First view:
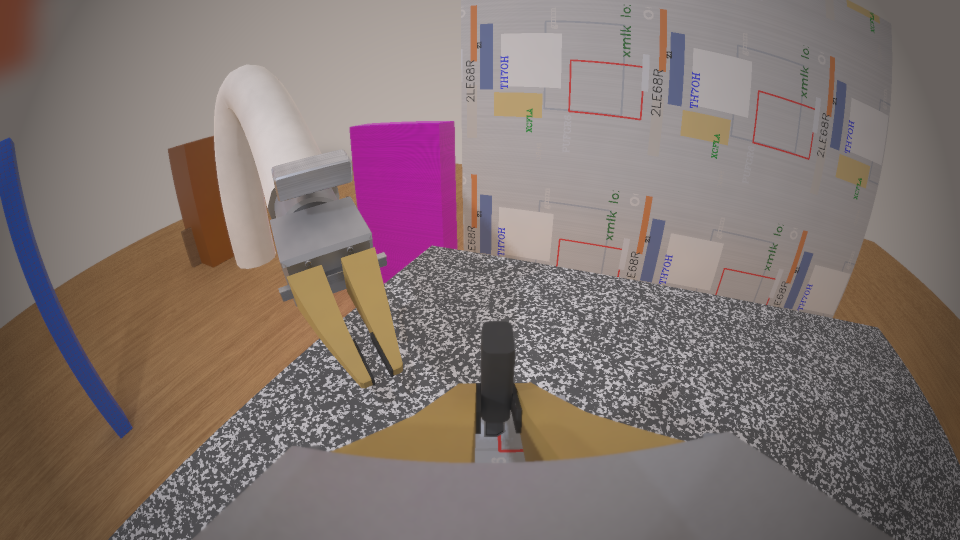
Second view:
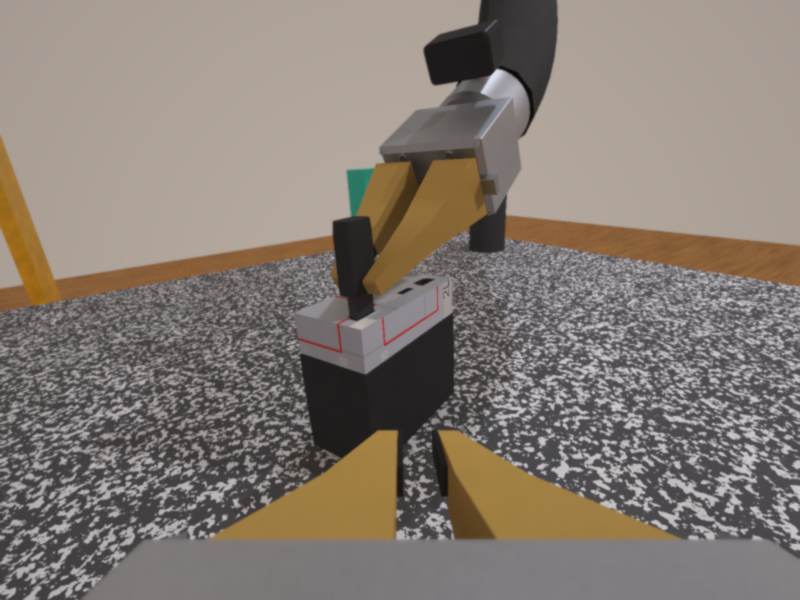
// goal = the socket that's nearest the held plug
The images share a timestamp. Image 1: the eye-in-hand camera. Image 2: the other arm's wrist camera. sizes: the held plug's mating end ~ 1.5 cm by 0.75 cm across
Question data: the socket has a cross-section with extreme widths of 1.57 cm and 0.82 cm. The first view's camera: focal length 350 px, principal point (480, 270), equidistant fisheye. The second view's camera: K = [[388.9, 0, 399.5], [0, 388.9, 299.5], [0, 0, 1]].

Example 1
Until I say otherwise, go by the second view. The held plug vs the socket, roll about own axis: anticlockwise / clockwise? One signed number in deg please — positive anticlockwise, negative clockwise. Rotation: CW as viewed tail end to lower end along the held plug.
0

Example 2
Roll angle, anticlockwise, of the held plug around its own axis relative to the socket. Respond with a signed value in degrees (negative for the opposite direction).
0

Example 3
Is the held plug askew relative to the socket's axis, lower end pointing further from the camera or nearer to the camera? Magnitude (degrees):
0°
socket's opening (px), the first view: (494, 422)
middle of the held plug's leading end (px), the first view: (494, 422)
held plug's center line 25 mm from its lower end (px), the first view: (495, 386)
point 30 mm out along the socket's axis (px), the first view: (496, 378)
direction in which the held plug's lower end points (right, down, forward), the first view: [0.00, 0.89, 0.46]
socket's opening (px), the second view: (360, 314)
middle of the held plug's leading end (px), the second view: (360, 313)
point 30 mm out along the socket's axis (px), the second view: (355, 261)
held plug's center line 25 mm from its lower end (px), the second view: (356, 270)
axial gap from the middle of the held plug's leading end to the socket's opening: 0.2 mm
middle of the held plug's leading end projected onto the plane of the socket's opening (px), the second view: (360, 314)
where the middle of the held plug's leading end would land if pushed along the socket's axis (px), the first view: (494, 422)
